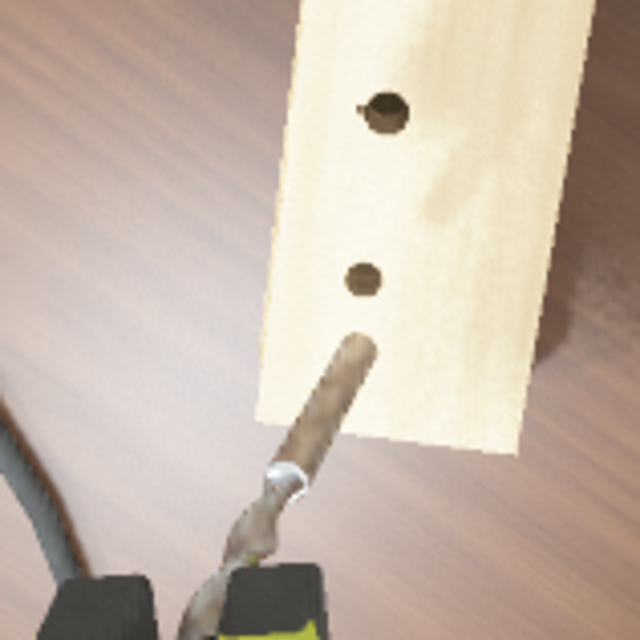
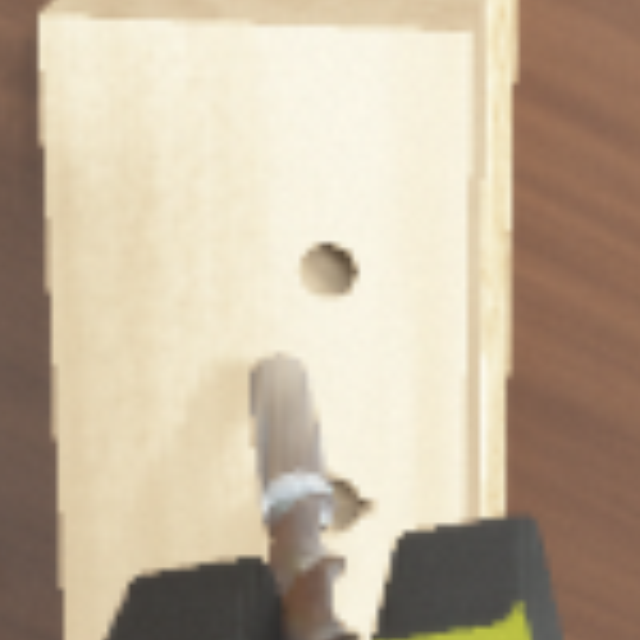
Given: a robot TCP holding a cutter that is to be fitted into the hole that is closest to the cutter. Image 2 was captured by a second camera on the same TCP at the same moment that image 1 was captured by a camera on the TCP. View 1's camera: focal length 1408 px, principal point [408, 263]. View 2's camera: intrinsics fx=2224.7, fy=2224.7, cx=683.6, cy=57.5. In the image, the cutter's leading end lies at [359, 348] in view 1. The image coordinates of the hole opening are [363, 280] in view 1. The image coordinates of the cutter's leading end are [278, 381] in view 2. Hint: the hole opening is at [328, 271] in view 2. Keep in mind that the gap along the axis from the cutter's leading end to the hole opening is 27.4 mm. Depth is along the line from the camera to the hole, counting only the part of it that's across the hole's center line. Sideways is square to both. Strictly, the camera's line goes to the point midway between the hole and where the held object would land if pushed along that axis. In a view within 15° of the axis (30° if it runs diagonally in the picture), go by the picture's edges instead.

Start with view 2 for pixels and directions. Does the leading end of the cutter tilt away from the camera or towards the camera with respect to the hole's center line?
Away
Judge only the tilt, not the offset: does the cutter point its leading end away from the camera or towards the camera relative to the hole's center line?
Away
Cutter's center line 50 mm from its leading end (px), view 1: [235, 573]
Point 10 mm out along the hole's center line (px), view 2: [312, 312]
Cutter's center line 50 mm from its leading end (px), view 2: [311, 594]
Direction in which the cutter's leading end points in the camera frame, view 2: [-0.22, -0.13, 0.97]
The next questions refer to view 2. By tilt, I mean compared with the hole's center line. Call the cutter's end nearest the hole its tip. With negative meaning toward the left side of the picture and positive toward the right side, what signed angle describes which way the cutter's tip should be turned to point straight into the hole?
+8°
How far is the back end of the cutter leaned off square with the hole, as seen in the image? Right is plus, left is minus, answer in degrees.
8°
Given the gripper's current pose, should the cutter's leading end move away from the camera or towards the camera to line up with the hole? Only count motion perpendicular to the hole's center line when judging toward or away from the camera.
Away
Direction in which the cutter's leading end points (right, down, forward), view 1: [0.22, -0.39, 0.89]
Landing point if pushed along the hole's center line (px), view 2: [325, 258]
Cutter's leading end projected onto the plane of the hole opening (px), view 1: [364, 288]
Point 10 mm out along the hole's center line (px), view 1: [362, 299]
